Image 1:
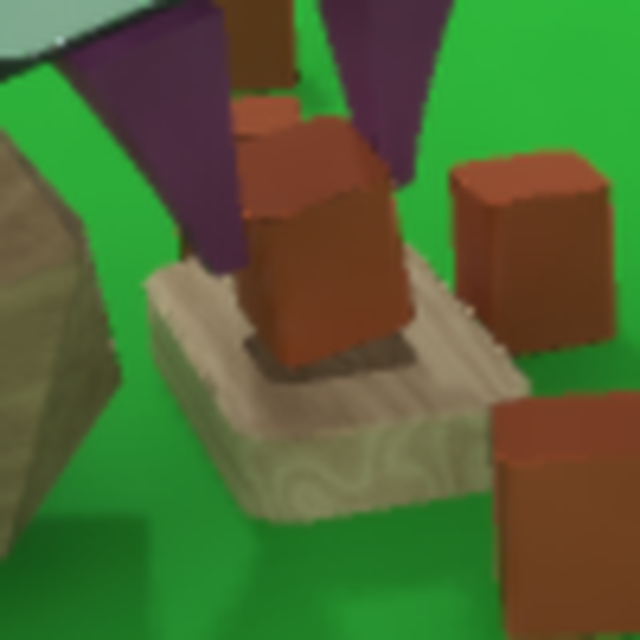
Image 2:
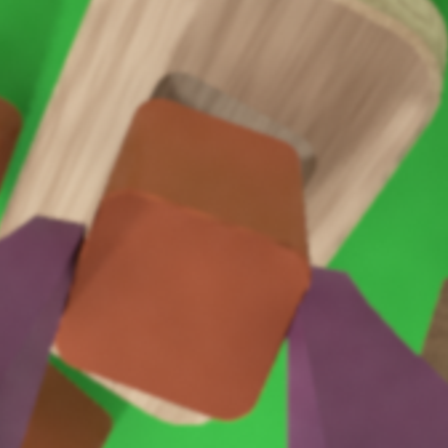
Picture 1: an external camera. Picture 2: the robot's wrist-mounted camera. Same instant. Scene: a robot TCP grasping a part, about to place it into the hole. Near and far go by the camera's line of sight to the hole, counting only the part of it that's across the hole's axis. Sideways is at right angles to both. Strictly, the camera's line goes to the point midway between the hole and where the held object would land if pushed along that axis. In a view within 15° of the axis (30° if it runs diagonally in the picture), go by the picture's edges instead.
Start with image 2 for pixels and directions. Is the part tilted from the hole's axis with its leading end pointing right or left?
Left

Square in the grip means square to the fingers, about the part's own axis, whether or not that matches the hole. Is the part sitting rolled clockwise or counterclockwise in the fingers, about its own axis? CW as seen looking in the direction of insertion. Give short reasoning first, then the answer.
Across its leading end, its midline runs from (118, 165) to (275, 221)
Square in the fingers, that would run from (115, 179) to (279, 208)
So it's rolled about 11° clockwise
Answer: Clockwise

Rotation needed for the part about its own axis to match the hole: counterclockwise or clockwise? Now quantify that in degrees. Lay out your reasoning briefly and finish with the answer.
Across its leading end, its midline runs from (118, 165) to (275, 221)
Matched to the hole, that would run from (121, 157) to (271, 229)
So it's rolled about 7° counterclockwise
Answer: Clockwise, 7°

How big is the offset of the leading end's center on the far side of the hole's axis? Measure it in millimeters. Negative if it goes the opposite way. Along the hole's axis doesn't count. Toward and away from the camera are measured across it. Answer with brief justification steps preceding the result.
Image 2: leading end at (196, 193), hole at (210, 169)
Image 1: leading end at (327, 312), hole at (329, 349)
Let g be the gap along the axis, d the offset away from image 2's camera, and s the offset to the right in image 2
s ≈ 0.0 mm
In image 2 it looks 3.7 mm out along the axis: 0.59 g + 0.81 d = 3.7
In image 1 it looks 6.0 mm out along the axis: 0.93 g + 0.35 d - 0.08 s = 6.0
Solving: g = 6.5 mm, d = -0.2 mm
Answer: -0.2

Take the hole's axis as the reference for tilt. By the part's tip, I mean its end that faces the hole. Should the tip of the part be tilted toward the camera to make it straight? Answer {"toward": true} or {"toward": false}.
{"toward": true}

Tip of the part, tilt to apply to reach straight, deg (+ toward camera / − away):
13°
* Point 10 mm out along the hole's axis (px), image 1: (325, 290)
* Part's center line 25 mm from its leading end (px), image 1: (300, 180)
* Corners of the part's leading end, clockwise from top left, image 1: (234, 301), (365, 254), (420, 322), (287, 372)
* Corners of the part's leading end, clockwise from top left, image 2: (143, 93), (305, 150), (246, 289), (94, 234)
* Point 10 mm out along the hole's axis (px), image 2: (188, 208)
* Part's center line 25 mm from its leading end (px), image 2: (179, 296)
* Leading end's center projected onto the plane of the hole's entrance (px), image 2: (210, 169)
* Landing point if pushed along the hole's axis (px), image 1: (330, 350)
